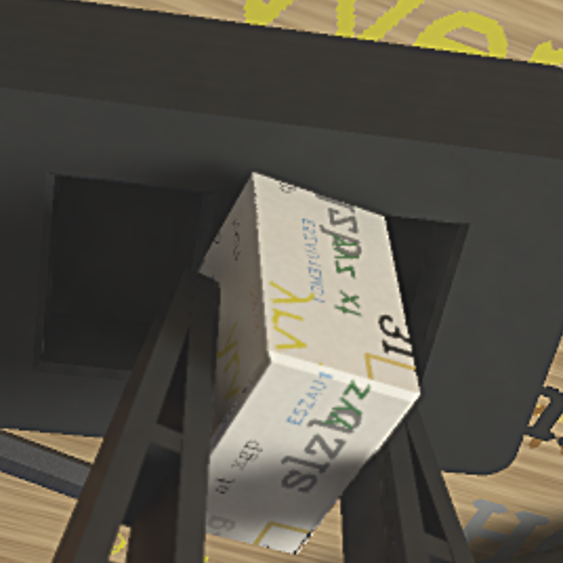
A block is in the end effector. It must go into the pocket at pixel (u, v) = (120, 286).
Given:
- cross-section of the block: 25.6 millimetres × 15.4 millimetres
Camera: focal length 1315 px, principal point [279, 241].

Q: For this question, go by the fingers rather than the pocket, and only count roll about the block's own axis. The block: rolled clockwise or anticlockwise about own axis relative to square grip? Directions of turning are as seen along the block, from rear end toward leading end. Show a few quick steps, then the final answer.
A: Across its leading end, its midline runs from [208, 257] to [324, 293]
Square in the fingers, that would run from [209, 255] to [322, 295]
So it's rolled about 3° anticlockwise
So: Anticlockwise
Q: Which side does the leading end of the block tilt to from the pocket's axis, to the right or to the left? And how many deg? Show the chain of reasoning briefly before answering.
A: Leading end at [267, 275]
20 mm back along its center line: [279, 411]
If it were straight, that would be at [270, 401]
The difference has a component of 10.2 px to the right
At about 10.15 px/mm, that's 10.2 / 10.15 = 1.0 mm
Its rear end leans asin(1.0 / 20) = 3° that way, so its leading end points to the left
So: 3° left
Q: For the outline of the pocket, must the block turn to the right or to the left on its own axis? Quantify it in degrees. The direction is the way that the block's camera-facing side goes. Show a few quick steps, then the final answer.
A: Across its leading end, its midline runs from [208, 257] to [324, 293]
Matched to the pocket, that would run from [203, 270] to [329, 280]
So it's rolled about 16° to the right
So: 16° left
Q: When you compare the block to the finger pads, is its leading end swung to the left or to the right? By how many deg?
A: 7° left
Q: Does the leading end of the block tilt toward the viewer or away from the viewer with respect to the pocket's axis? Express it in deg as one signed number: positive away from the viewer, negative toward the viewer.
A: -4
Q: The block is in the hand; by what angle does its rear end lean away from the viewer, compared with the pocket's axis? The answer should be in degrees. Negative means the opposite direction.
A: 4
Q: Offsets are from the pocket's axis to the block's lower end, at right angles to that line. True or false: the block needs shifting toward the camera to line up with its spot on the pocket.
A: False
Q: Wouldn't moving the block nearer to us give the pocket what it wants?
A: No
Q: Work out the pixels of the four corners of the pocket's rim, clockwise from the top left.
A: [53, 179], [208, 198], [179, 381], [40, 366]
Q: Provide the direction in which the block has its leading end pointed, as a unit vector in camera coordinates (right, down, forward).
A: [-0.07, -0.65, 0.76]
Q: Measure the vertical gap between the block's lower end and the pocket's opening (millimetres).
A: 1.1
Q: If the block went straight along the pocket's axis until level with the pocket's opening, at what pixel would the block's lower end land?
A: [267, 269]
